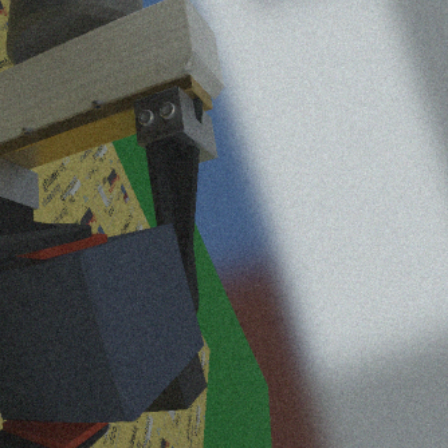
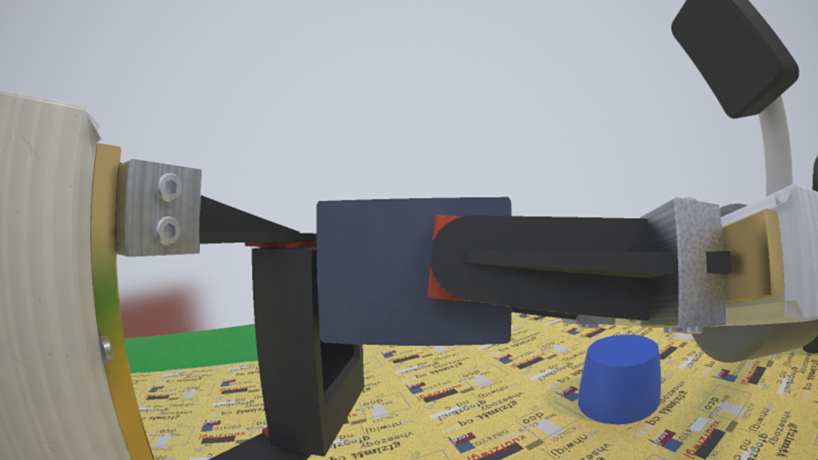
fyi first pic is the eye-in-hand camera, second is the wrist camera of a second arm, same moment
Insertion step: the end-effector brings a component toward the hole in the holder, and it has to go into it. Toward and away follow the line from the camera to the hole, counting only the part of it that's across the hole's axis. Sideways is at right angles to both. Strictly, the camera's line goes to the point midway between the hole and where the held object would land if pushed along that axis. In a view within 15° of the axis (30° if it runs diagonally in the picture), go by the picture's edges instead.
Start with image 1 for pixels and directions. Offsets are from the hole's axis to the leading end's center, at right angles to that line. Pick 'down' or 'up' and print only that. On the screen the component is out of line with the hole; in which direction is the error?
up

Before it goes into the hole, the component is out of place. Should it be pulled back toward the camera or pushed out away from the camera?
Pushed out

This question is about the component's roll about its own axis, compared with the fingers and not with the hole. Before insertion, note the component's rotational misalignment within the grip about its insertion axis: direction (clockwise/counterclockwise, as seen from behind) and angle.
Counterclockwise, 12°

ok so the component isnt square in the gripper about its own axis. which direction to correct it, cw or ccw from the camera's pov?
cw

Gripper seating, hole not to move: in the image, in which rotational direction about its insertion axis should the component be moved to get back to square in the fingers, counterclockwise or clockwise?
Clockwise

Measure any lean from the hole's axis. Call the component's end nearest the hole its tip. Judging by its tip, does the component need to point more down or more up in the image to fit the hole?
down

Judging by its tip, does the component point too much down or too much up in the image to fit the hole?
up
